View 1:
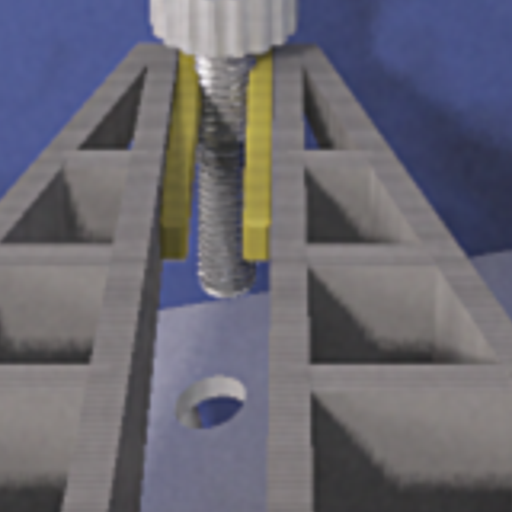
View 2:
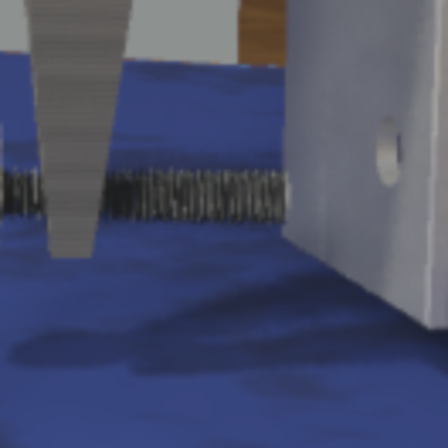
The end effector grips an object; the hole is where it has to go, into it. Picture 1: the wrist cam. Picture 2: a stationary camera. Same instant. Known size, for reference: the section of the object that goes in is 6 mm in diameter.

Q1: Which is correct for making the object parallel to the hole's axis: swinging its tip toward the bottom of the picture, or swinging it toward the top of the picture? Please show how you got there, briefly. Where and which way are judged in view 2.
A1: Tip at [286, 198]
20 mm back along its center line: [95, 195]
If it were straight, that would be at [101, 205]
The difference has a component of 9.8 px toward the top of the picture
At about 9.69 px/mm, that's 9.8 / 9.69 = 1.0 mm
Its rear end leans asin(1.0 / 20) = 3° that way, so its tip points toward the bottom of the picture
=> Up
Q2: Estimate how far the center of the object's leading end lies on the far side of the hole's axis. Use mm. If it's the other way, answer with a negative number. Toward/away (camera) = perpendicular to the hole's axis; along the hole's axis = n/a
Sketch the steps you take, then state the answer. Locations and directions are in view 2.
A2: View 2: tip at [286, 198], hole at [388, 151]
View 1: tip at [228, 280], hole at [209, 402]
Let g be the gap along the axis, d the offset away from view 2's camera, and s the offset downward in view 2
s ≈ 4.6 mm
In view 2 it looks 10.9 mm out along the axis: 0.93 g + 0.36 d = 10.9
In view 1 it looks 4.9 mm across the axis (right is positive): 1.0 d + 0.04 s = 4.9
Solving: g = 9.9 mm, d = 4.7 mm
=> 4.7
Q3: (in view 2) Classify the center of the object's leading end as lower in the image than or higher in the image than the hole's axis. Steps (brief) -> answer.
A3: Tip at [286, 198], hole at [388, 151]
Gap along the axis ≈ 9.9 mm
Pushed straight in, it lands at [373, 195]
Its miss has a component of 43.5 px toward the bottom of the picture
Scale that way ≈ 9.41 px/mm
Offset = 43.5 / 9.41 = 4.6 mm
=> Lower
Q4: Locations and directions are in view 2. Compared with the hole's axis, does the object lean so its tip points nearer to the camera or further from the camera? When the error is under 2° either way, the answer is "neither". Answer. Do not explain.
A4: Nearer
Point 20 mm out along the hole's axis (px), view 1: [165, 235]
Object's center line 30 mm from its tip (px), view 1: [224, 19]
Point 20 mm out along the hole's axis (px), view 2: [206, 156]
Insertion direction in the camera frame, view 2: [0.92, -0.04, 0.38]
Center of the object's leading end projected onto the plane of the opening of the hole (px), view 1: [248, 359]
